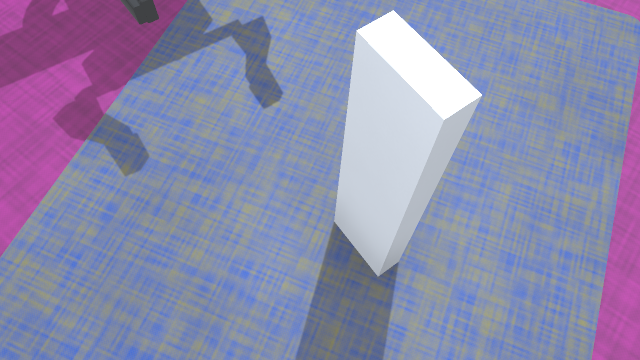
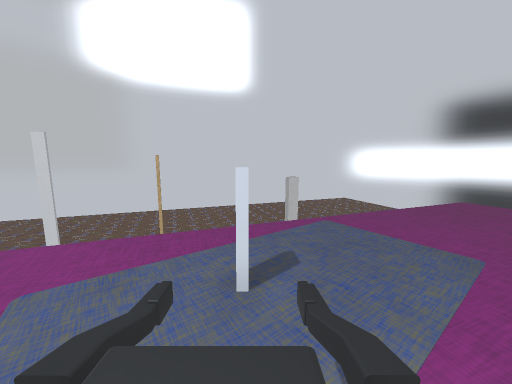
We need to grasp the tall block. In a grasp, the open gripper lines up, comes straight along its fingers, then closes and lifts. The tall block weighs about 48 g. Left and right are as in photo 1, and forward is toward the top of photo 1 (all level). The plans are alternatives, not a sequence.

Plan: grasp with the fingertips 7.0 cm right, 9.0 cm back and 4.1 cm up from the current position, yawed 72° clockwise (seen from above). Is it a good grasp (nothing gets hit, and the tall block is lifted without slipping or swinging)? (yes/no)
no

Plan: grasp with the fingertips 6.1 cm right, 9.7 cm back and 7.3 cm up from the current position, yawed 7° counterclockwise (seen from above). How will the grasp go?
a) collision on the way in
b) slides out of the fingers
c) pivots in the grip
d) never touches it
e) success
d

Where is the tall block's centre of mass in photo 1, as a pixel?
[383, 179]

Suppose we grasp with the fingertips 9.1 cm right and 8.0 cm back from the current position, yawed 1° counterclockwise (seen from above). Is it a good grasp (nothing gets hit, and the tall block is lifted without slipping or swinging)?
No.

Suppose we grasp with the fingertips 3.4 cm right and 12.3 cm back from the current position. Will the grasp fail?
Yes

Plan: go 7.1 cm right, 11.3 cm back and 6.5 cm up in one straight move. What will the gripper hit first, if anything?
Nothing

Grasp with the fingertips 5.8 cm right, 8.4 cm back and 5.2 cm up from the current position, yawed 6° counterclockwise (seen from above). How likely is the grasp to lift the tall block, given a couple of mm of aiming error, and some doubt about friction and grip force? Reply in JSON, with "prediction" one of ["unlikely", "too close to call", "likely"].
{"prediction": "too close to call"}
